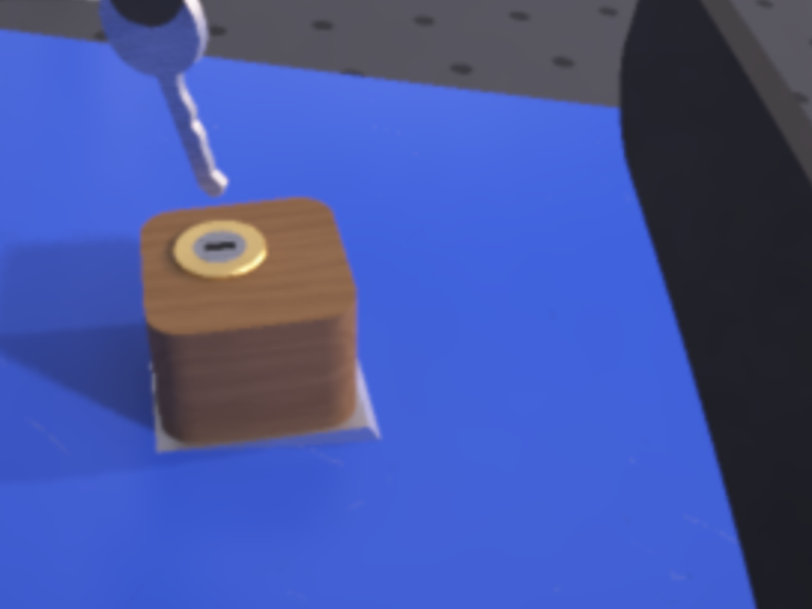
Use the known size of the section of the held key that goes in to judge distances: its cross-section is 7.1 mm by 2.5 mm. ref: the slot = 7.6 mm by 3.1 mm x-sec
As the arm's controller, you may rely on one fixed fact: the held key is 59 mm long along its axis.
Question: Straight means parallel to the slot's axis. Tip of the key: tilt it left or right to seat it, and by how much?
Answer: Left by 15°
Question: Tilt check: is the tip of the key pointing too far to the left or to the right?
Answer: right
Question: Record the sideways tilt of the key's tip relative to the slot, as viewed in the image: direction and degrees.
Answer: Right, 15°
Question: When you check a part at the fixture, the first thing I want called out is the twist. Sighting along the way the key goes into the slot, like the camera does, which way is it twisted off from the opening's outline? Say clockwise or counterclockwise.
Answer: clockwise
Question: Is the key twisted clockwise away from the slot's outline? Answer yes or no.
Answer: Yes
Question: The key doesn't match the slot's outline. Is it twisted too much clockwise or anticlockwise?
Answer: clockwise
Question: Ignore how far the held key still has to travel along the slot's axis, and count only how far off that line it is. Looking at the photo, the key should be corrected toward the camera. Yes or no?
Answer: Yes
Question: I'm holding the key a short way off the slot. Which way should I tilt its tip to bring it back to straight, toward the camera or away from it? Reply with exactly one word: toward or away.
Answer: away
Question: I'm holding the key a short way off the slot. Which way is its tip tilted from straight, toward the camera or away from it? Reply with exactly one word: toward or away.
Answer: toward
